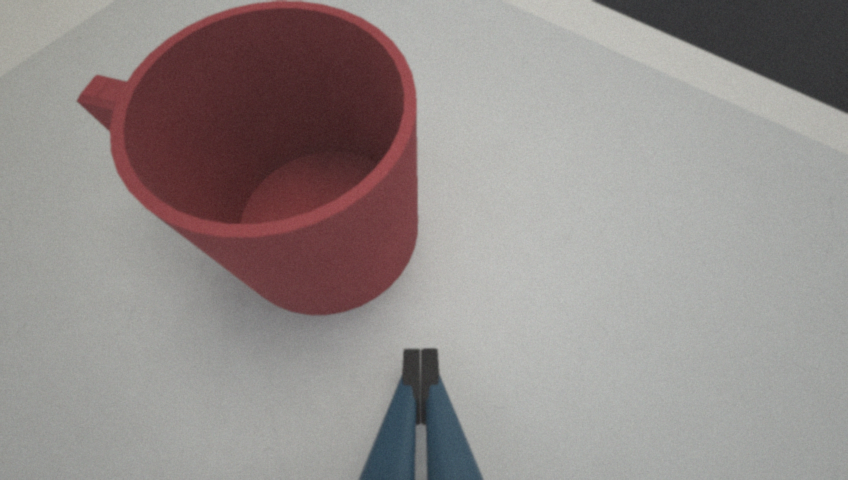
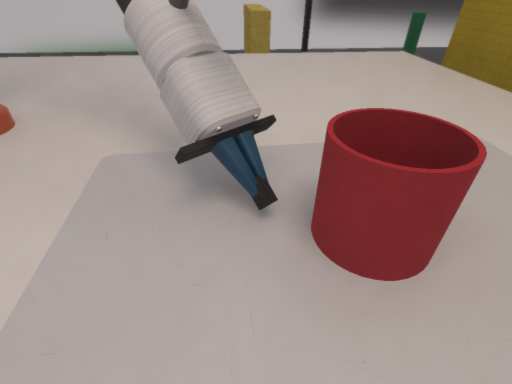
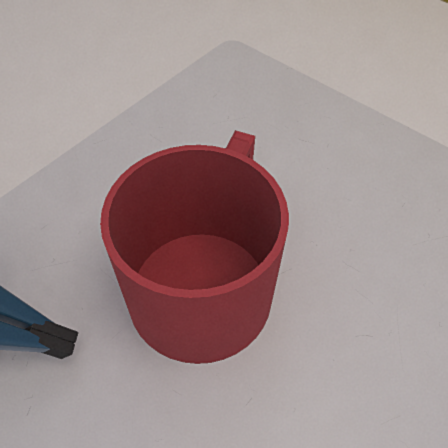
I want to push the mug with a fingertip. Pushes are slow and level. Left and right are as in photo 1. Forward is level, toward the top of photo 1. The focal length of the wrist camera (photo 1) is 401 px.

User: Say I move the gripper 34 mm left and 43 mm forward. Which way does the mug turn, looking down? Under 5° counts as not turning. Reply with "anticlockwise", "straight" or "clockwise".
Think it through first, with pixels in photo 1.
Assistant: The push goes from (420, 360) to (339, 252).
In photo 1, it goes mostly up.
The center of mass is at (295, 184). Projected to the push's height, it's at (308, 209).
The push's line passes through the center of mass.
Pushing up, through the center of mass, slides it with almost no turn.
Answer: straight
